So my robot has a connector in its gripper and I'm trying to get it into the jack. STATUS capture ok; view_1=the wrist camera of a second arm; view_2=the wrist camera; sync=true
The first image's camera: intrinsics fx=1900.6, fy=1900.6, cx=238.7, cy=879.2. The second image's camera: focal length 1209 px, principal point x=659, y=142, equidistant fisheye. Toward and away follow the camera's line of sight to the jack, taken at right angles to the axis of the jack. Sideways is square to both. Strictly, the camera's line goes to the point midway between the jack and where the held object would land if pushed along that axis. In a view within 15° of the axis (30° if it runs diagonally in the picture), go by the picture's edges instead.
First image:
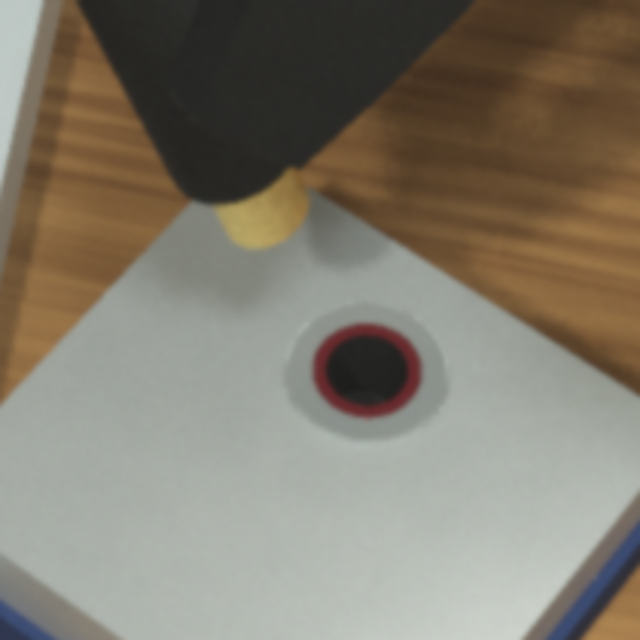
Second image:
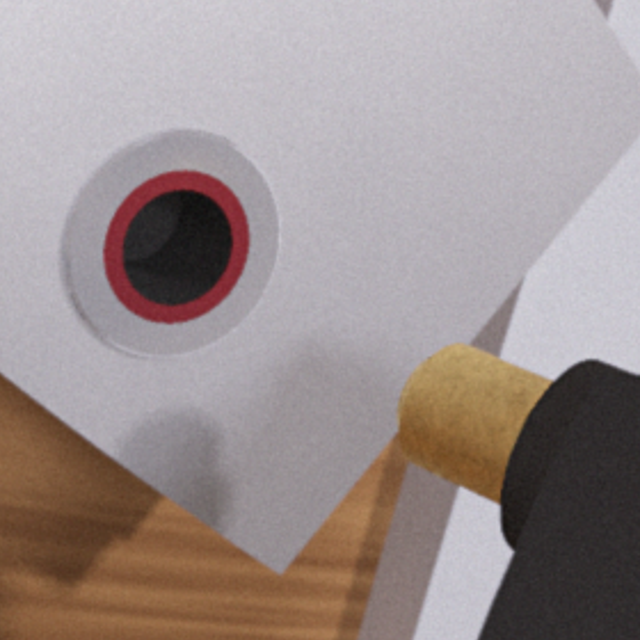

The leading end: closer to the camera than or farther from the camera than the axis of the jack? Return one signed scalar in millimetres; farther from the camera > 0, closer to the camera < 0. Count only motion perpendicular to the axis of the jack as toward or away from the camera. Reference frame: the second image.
+14.6

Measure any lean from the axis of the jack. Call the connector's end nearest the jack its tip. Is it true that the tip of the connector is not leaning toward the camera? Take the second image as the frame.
No

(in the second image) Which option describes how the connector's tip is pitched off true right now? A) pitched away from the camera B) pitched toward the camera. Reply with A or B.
B
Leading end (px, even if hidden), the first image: x=270, y=218
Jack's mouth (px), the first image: x=367, y=370
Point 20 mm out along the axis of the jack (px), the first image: x=377, y=280
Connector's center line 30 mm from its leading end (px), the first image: x=189, y=50
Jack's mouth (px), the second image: x=178, y=248
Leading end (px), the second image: x=425, y=397
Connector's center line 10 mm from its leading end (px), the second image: x=520, y=440
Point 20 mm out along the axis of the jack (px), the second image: x=267, y=320
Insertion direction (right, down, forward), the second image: [-0.68, -0.22, 0.70]
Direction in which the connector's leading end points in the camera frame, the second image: [-0.87, -0.25, 0.43]
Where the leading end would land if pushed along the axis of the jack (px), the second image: x=295, y=303
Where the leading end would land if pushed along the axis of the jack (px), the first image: x=266, y=335

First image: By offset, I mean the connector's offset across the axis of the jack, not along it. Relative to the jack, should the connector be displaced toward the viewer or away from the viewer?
Toward the viewer

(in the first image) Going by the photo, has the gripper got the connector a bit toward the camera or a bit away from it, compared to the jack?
A bit away from the camera, 4.6 mm.

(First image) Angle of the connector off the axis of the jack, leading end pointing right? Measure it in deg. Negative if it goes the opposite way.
+18.8
